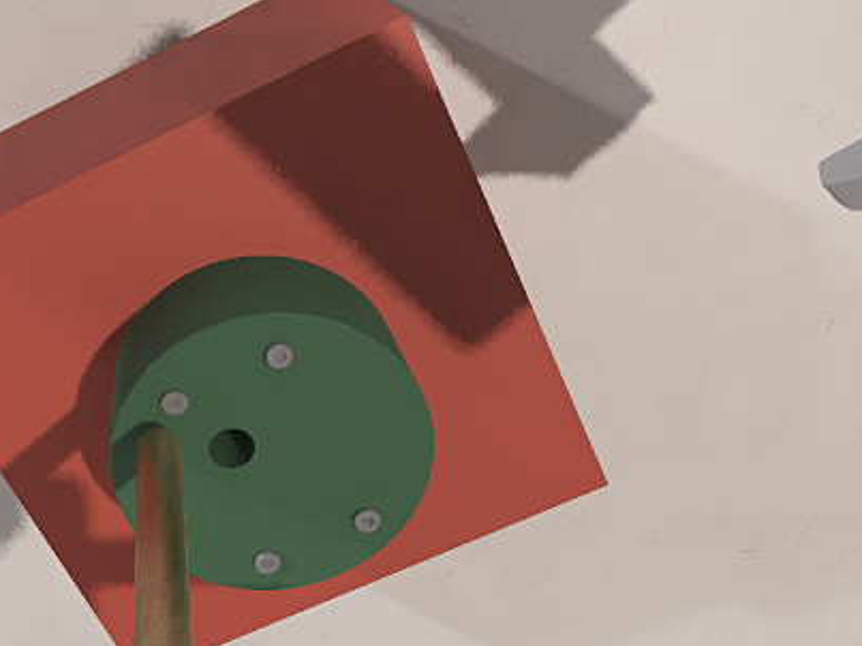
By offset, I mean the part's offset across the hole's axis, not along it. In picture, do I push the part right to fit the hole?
Yes
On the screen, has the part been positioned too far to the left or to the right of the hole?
It has been positioned too far to the left.
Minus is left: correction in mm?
12.7 mm
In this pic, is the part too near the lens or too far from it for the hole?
Too near
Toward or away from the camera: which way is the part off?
Toward the camera
